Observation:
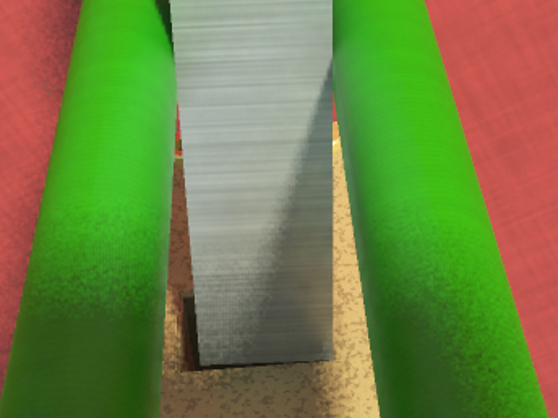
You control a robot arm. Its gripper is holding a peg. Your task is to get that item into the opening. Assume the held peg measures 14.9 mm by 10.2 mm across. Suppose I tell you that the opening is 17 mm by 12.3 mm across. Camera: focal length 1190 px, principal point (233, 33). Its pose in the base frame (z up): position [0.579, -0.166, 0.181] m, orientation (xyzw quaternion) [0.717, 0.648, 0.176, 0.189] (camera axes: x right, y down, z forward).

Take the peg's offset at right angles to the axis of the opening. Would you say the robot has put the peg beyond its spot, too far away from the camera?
No
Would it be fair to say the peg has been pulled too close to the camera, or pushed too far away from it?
pulled
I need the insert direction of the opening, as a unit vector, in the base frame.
[1.00, 0.00, 0.00]
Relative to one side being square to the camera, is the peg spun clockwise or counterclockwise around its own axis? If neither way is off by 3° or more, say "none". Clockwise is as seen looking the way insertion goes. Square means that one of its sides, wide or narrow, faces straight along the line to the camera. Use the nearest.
none
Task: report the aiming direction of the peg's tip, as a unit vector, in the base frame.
[1.00, -0.05, -0.02]
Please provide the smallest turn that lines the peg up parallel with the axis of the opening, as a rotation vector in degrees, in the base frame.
[0, -1, 3]
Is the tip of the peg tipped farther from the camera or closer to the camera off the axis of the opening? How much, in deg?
Farther, 1.2°
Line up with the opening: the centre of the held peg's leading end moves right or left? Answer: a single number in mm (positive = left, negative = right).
1.3
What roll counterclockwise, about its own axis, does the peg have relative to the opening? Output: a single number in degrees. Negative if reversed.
0.0
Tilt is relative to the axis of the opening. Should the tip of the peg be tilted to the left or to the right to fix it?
The tip should be tilted to the right.
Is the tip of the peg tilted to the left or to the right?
The tip is tilted to the left.
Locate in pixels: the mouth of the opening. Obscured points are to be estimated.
(253, 324)
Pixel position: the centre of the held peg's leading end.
(265, 329)
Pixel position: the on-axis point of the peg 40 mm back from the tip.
(252, 33)
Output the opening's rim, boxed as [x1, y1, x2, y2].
[179, 282, 330, 368]
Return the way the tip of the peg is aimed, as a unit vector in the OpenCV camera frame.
[0.05, 0.86, 0.51]
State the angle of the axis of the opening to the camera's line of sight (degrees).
46.4°
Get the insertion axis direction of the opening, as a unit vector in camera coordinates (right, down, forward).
[0.10, 0.86, 0.50]
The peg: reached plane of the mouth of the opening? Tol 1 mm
Yes
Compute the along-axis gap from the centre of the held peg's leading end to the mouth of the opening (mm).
0.6 mm
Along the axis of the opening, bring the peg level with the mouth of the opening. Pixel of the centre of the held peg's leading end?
(265, 333)
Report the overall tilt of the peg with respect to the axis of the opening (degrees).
3.2°
